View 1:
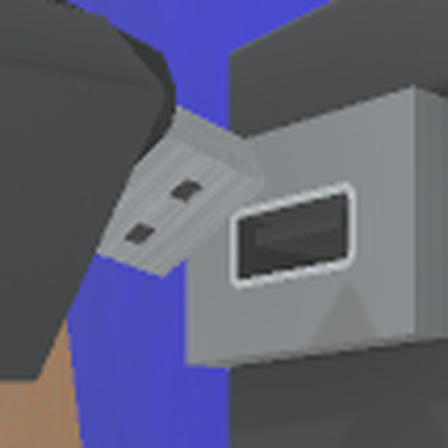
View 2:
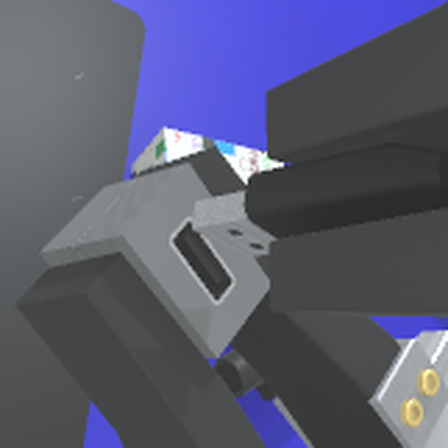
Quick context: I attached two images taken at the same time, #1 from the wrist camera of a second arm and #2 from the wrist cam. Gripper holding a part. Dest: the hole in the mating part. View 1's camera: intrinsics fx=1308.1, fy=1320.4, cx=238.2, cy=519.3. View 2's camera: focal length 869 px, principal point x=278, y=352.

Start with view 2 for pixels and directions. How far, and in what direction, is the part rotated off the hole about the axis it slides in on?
29 degrees counterclockwise
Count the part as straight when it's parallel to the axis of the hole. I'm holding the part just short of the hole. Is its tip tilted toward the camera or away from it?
Toward the camera.
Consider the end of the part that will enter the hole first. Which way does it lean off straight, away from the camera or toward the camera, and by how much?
Toward the camera, 8°
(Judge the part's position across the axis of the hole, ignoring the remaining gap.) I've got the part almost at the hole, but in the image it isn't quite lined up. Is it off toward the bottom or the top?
top
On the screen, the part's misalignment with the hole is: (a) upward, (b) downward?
(a) upward
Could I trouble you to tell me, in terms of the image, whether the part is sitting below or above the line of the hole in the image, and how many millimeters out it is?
Above, 4 mm
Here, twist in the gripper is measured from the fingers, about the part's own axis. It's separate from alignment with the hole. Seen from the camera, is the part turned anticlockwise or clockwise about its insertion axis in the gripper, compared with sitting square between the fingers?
Clockwise
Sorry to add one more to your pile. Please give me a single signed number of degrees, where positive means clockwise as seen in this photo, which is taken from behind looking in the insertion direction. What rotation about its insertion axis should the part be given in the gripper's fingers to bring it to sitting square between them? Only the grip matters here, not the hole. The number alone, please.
-16
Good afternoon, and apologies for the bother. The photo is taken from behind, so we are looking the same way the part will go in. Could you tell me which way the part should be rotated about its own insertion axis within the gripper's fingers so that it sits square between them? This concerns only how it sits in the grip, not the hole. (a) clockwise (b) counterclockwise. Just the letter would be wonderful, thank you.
b
